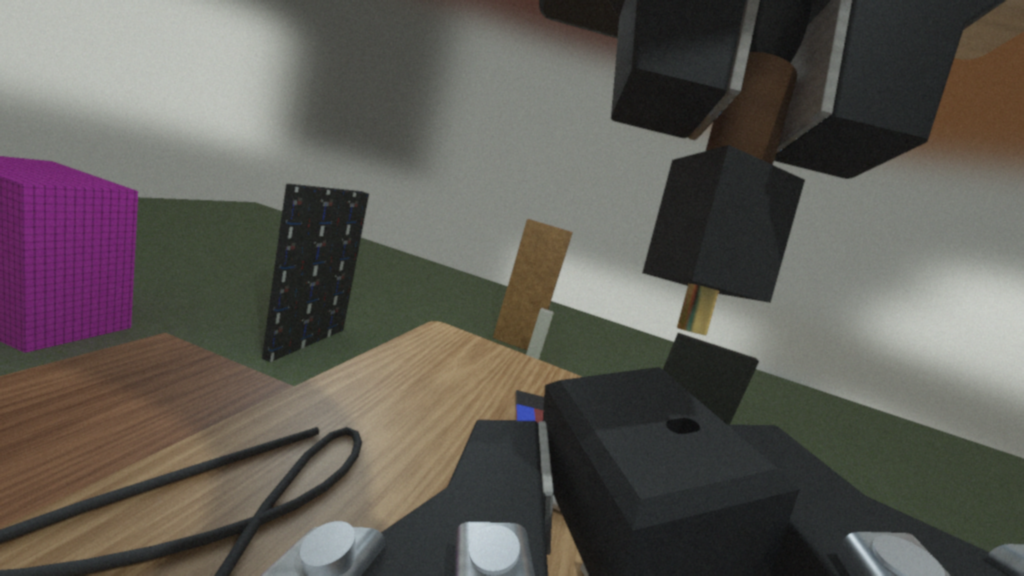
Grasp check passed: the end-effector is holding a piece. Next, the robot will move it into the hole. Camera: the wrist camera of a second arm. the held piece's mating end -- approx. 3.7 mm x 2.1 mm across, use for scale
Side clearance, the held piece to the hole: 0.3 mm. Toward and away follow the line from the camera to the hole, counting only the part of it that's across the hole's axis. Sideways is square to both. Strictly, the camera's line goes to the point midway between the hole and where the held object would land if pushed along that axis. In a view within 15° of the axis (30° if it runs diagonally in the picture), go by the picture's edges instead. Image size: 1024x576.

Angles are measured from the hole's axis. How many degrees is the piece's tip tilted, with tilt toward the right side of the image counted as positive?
-4°
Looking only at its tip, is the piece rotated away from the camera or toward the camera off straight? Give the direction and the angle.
Toward the camera, 21°
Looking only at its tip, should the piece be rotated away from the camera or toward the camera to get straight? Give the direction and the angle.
Away from the camera, 21°
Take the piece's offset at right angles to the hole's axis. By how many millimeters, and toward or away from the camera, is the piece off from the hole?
1.0 mm away from the camera.
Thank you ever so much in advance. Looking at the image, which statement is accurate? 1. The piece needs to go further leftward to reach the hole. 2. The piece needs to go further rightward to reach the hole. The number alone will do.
2
